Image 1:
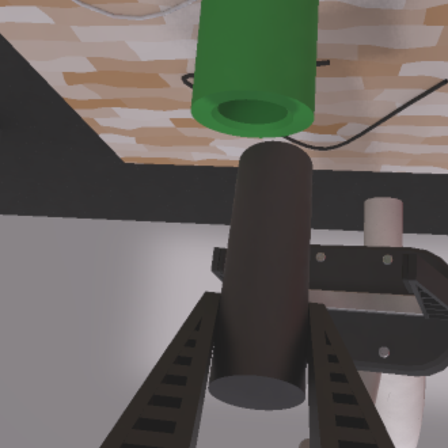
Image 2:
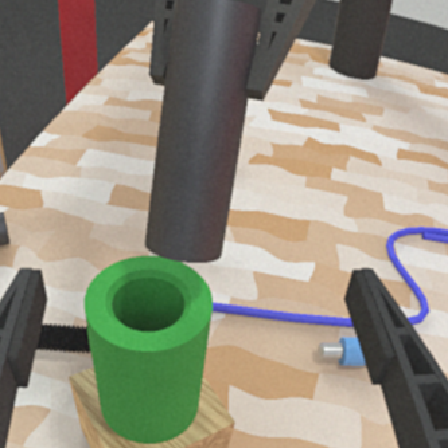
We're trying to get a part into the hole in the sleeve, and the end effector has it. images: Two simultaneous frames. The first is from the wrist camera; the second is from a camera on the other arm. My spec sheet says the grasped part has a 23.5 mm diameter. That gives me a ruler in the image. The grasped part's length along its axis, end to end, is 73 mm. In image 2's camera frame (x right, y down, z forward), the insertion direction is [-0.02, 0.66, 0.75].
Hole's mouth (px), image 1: x=252, y=116
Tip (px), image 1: x=275, y=166
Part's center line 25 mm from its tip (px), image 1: x=270, y=231
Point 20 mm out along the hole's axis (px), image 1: x=248, y=173
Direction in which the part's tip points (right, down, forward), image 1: [0.10, -0.78, 0.62]
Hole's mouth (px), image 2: x=148, y=299
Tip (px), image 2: x=183, y=248
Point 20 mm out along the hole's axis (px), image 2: x=148, y=254
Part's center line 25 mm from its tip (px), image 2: x=195, y=167
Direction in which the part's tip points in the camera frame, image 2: [-0.13, 0.89, 0.43]
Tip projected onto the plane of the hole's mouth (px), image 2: x=180, y=291
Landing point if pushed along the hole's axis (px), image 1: x=278, y=109
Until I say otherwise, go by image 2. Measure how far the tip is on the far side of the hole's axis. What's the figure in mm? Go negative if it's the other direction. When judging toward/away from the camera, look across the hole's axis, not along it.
4
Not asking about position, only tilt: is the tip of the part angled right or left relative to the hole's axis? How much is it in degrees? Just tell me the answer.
5.8° left
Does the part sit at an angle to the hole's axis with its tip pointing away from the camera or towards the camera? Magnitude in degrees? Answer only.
22.8° towards
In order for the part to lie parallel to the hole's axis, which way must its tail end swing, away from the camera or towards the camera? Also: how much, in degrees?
22.8° towards
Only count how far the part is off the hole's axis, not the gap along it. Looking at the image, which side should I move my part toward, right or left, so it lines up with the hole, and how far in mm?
Left, 10 mm
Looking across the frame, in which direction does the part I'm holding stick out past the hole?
To the right.
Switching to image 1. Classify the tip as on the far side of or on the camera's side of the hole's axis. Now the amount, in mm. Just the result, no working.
7 mm to the camera's side
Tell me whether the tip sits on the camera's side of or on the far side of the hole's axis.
Camera's side
